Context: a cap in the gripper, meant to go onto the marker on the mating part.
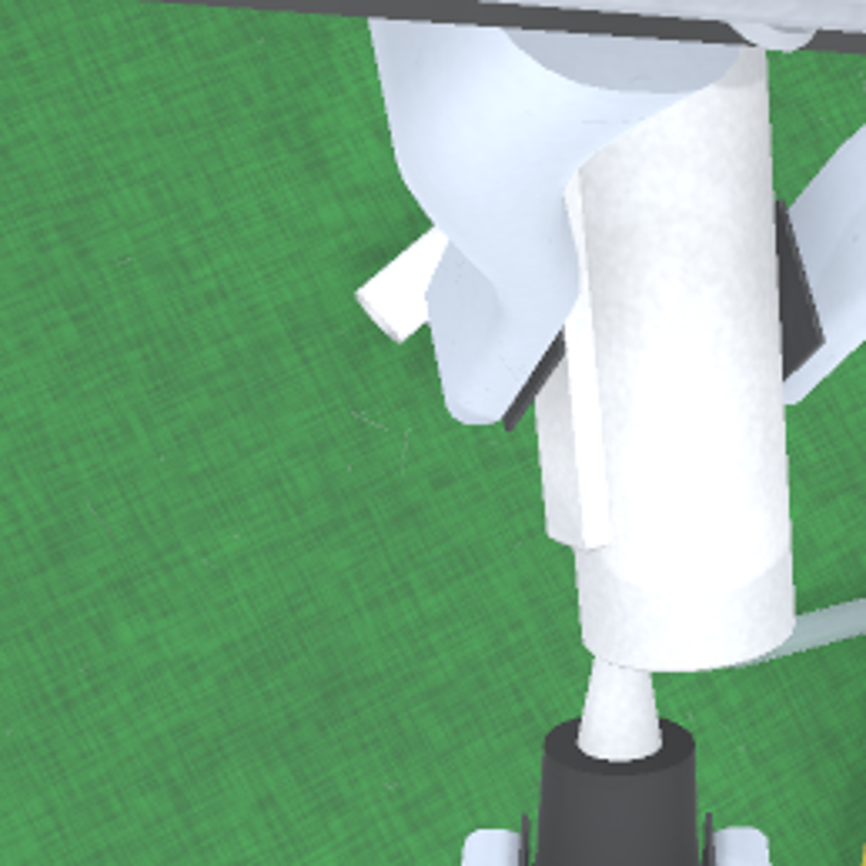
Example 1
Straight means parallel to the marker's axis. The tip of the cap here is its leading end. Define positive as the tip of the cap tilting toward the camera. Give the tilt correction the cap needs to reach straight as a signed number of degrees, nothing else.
2
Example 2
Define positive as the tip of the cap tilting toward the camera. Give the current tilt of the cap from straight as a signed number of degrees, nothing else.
-2
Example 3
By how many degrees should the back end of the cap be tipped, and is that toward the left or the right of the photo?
6°, toward the right.
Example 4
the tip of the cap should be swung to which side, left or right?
left
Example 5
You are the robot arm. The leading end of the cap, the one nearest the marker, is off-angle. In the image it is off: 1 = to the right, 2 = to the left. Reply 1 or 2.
1
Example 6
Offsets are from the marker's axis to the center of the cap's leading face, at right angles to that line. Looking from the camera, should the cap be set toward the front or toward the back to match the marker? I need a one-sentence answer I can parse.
It should be set toward the front.
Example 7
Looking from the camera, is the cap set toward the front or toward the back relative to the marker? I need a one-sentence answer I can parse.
It is set toward the back.
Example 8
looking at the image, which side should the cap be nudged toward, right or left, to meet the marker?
left
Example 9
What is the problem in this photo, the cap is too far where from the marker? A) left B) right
B
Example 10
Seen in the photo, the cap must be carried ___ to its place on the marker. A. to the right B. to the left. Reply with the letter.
B
